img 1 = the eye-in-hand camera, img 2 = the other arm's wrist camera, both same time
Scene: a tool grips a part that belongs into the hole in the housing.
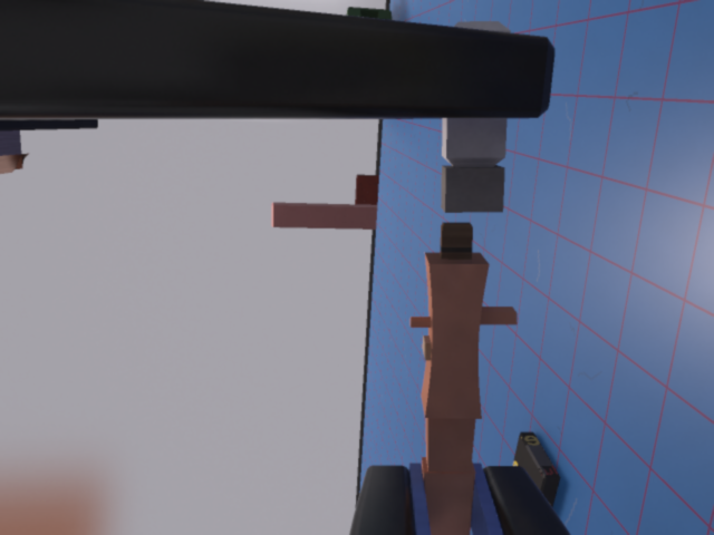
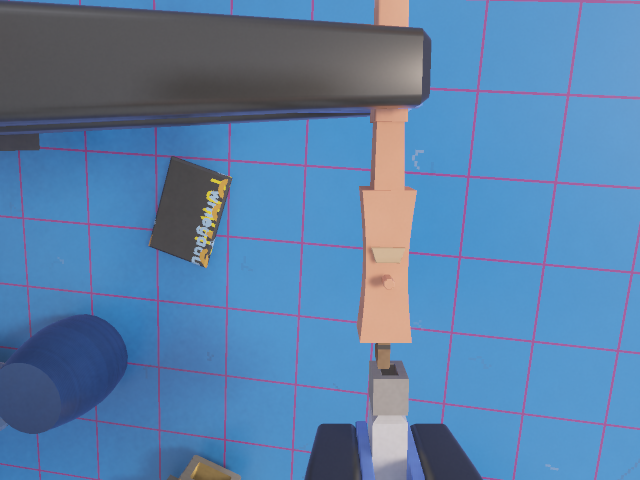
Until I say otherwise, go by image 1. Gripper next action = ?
Move the part 2 mm right and 1 mm farther from the camera. Then push it straight in.

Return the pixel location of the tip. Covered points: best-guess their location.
(456, 223)

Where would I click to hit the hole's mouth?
(471, 209)

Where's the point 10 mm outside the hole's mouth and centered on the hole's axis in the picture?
(469, 281)

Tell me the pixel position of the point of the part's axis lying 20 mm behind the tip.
(451, 362)

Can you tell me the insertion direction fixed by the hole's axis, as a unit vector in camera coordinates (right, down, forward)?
[-0.01, -0.97, -0.22]

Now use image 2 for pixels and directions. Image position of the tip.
(382, 364)

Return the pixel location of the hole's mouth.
(388, 369)

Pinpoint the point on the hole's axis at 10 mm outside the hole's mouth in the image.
(389, 307)

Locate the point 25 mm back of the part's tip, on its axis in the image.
(386, 200)

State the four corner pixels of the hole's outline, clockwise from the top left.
(379, 363), (394, 363), (397, 375), (382, 375)

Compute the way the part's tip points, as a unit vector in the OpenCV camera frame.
[0.00, 0.99, 0.17]

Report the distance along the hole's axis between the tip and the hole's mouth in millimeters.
2 mm

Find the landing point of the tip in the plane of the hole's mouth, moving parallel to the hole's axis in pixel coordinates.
(381, 374)

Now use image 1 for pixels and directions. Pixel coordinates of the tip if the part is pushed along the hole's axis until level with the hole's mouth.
(457, 211)

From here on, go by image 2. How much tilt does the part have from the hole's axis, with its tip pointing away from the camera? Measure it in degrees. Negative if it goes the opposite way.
+1

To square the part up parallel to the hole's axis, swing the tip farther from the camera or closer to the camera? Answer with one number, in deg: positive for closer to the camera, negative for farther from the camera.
+1

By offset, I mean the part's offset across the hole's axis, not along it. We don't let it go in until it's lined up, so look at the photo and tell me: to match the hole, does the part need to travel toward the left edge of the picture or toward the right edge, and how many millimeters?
Toward the right edge, 1 mm
